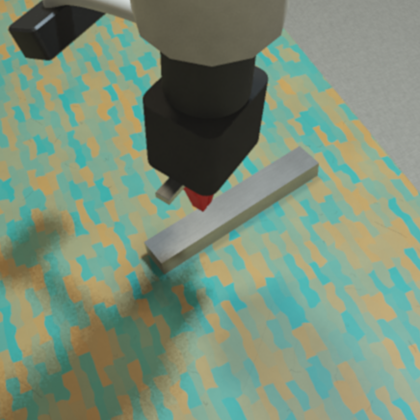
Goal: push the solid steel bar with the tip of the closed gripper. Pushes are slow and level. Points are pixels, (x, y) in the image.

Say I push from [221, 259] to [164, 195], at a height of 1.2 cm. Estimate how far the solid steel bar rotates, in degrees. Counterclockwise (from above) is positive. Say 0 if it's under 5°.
-40
